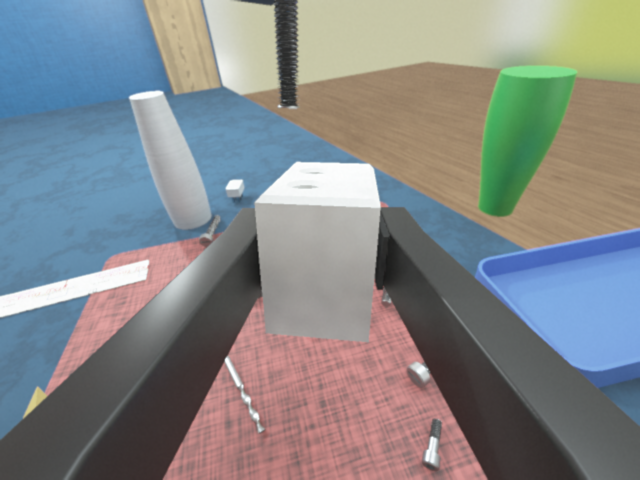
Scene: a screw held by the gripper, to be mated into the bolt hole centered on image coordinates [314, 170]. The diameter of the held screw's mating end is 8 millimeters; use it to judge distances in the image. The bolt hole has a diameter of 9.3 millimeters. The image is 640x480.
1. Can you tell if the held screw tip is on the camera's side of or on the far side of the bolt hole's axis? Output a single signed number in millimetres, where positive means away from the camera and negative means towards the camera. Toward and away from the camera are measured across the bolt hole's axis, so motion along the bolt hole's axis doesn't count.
1.3
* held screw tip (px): [288, 108]
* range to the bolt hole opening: 12.1 cm
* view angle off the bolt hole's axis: 78.5 degrees
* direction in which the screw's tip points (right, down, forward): [-0.01, 0.91, 0.41]
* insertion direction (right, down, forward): [0.00, 0.91, 0.41]
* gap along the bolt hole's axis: 22.1 mm
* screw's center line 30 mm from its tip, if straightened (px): [285, 4]
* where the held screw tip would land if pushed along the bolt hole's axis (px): [290, 170]
